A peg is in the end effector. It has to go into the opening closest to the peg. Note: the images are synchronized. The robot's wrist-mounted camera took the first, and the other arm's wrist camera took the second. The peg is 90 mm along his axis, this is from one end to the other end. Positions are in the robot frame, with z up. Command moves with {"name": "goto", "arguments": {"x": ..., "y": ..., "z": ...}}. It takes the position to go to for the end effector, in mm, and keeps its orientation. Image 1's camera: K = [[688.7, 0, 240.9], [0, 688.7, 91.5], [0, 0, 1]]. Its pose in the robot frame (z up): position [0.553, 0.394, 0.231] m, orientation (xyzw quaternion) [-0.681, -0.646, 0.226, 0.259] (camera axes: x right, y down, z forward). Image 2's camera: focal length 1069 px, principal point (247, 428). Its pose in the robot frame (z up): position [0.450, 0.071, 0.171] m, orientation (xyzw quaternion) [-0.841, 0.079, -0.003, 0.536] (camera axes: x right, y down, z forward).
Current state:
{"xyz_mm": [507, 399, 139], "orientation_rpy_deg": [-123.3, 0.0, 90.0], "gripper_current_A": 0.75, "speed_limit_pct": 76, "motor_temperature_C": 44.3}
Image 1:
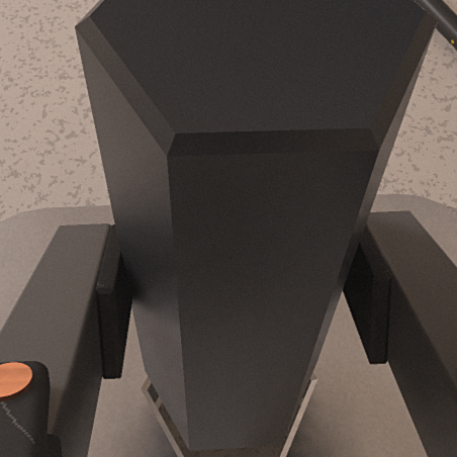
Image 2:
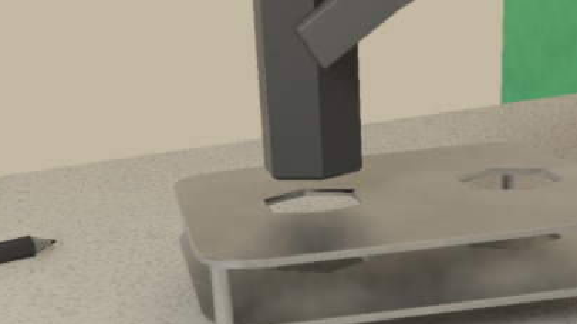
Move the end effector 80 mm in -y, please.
{"name": "goto", "arguments": {"x": 507, "y": 319, "z": 139}}
